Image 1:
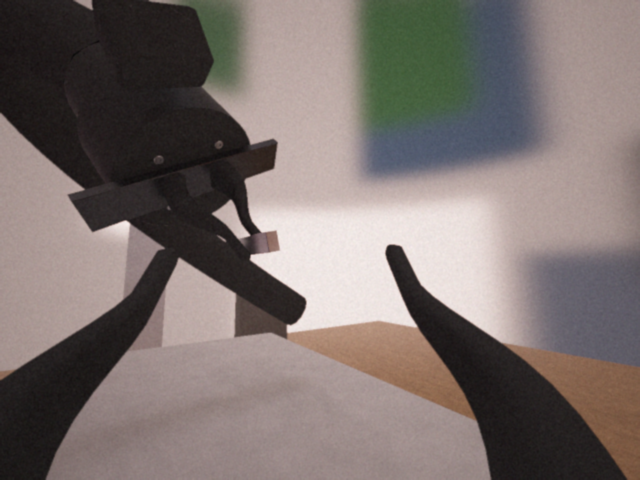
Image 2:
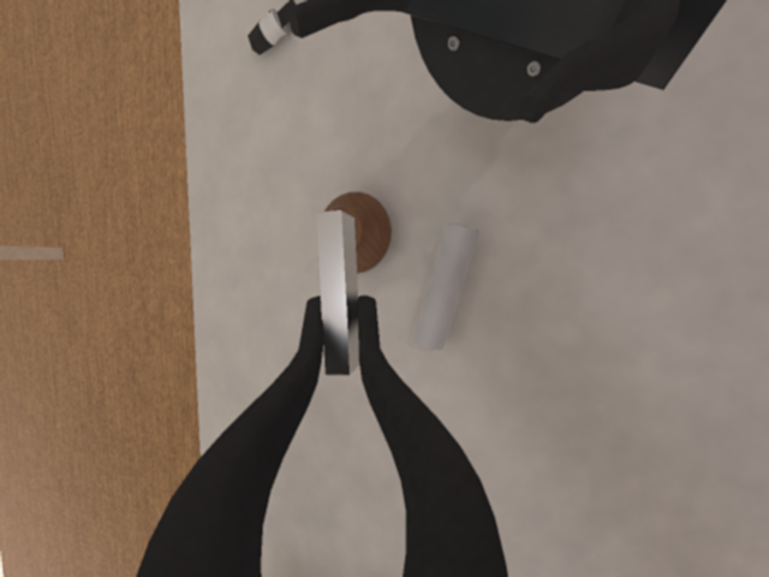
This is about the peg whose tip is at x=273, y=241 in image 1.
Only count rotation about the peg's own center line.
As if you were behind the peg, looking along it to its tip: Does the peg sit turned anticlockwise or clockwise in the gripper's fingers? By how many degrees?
Anticlockwise, 17°
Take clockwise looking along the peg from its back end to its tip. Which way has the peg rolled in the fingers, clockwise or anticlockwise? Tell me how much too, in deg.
Anticlockwise, 17°
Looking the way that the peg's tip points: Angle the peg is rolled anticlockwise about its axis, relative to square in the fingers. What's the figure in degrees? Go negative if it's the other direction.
17
